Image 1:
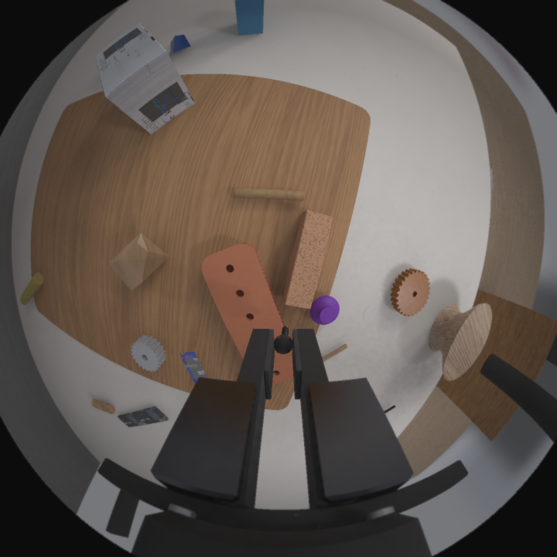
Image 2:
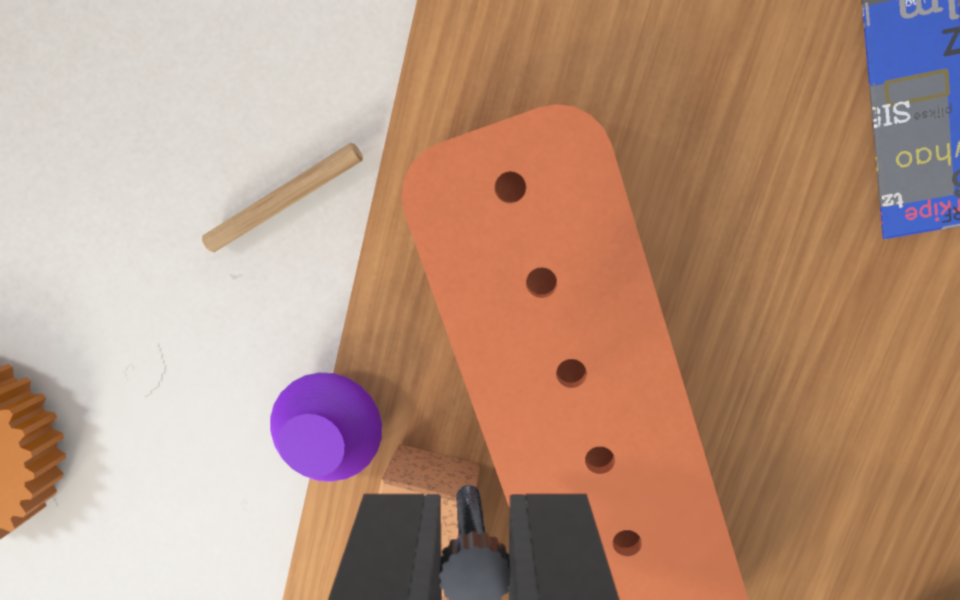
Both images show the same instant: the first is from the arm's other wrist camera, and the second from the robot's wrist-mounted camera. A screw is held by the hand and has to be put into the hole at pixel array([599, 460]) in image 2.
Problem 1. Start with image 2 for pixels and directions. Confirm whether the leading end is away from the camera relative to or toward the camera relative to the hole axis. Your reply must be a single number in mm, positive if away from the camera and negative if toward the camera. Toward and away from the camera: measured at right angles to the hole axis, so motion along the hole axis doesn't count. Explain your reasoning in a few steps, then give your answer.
Image 2: leading end at [468, 495], hole at [599, 460]
Image 1: leading end at [285, 328], hole at [249, 317]
Let g be the gap along the axis, d the offset away from image 2's camera, and s the offset to the right in image 2
s ≈ -21.9 mm
In image 2 it looks 2.5 mm out along the axis: 0.42 g + 0.89 d + 0.18 s = 2.5
In image 1 it looks 3.1 mm out along the axis: 0.41 g - 0.89 d + 0.2 s = 3.1
Solving: g = 16.8 mm, d = -0.7 mm
=> -0.7

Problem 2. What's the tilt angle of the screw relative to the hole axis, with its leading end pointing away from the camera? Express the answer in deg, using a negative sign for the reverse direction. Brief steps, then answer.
Leading end at [468, 495]
20 mm back along its center line: [475, 575]
If it were straight, that would be at [451, 568]
The difference has a component of 7.4 px away from the camera
At about 6.87 px/mm, that's 7.4 / 6.87 = 1.1 mm
Its tail end leans asin(1.1 / 20) = 3° that way, so its leading end points toward the camera
=> -3

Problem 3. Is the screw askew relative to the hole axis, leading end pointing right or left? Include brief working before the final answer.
Leading end at [468, 495]
20 mm back along its center line: [475, 575]
If it were straight, that would be at [451, 568]
The difference has a component of 23.6 px right
At about 7.61 px/mm, that's 23.6 / 7.61 = 3.1 mm
Its tail end leans asin(3.1 / 20) = 9° that way, so its leading end points left
=> Left

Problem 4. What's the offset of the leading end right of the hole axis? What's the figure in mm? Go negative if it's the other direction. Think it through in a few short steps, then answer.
Leading end at [468, 495], hole at [599, 460]
Gap along the axis ≈ 16.7 mm
Pushed straight in, it lands at [478, 451]
Its miss has a component of 122.0 px left
Scale that way ≈ 5.57 px/mm
Offset = 122.0 / 5.57 = 21.9 mm
=> -21.9
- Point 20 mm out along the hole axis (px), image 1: [247, 331]
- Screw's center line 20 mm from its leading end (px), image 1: [283, 345]
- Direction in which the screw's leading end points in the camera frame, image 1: [0.06, -0.15, 0.99]
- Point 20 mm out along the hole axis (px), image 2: [609, 516]
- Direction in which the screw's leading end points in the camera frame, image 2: [-0.06, -0.26, 0.96]
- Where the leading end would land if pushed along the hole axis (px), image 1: [283, 317]
